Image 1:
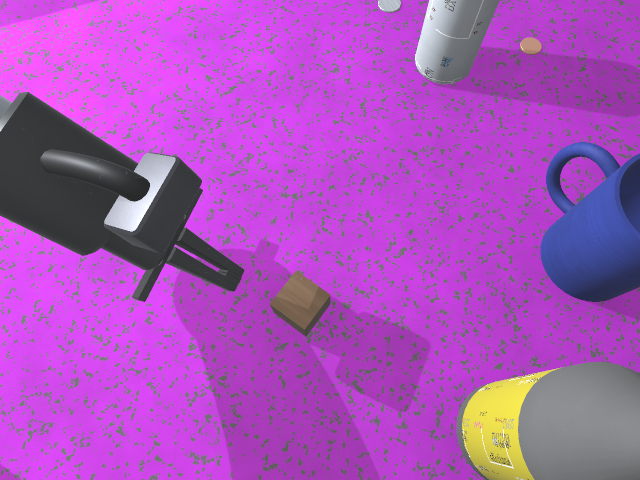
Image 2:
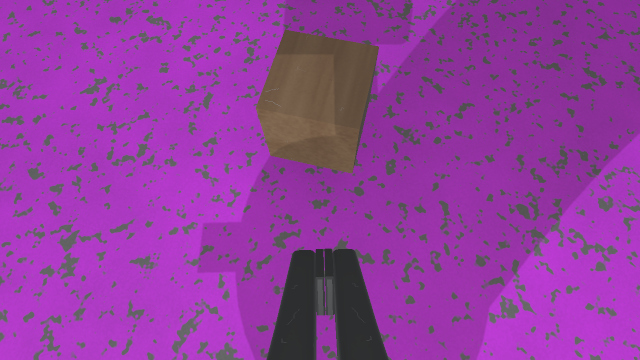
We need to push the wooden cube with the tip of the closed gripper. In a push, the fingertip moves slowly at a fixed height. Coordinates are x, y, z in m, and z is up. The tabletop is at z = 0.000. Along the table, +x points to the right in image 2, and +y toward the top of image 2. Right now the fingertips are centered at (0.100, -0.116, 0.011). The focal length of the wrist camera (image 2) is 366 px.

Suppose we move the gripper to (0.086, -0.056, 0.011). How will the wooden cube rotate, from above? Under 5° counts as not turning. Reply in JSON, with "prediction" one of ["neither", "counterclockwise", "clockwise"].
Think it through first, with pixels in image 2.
The push goes from (324, 266) to (285, 99).
In image 2, it goes mostly up.
The center of mass is at (320, 105). Projected to the push's height, it's at (320, 112).
The push's line passes left of the center of mass.
Pushing up, left of the center of mass, turns it clockwise.
Answer: {"prediction": "clockwise"}
